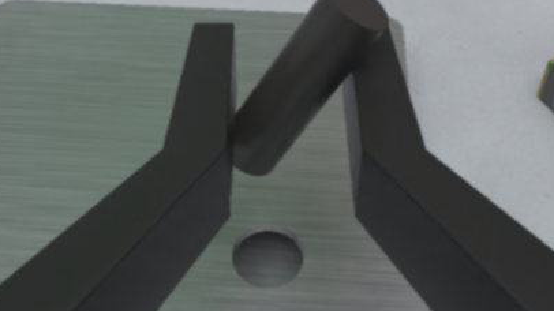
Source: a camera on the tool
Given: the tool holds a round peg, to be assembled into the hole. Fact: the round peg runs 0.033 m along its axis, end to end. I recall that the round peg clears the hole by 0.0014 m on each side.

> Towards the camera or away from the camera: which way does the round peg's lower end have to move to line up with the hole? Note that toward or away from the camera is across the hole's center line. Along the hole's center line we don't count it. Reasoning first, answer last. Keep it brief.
Tip at (248, 150), hole at (267, 254)
Gap along the axis ≈ 25.7 mm
Pushed straight in, it lands at (251, 240)
Its miss has a component of 15.1 px away from the camera
Scale that way ≈ 4.87 px/mm
Offset = 15.1 / 4.87 = 3.1 mm
Final answer: towards
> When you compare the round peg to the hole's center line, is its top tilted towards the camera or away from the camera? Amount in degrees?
away, 4°
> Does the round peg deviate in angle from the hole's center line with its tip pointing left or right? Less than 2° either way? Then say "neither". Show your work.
Tip at (248, 150)
30 mm back along its center line: (347, 18)
If it were straight, that would be at (243, 7)
The difference has a component of 105.7 px right
At about 7.26 px/mm, that's 105.7 / 7.26 = 14.6 mm
Its top leans asin(14.6 / 30) = 29° that way, so its tip points left
Final answer: left
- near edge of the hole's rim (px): (268, 288)
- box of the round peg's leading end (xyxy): [219, 125, 275, 176]
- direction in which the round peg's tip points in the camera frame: [-0.48, 0.71, 0.51]
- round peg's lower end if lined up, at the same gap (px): (266, 165)
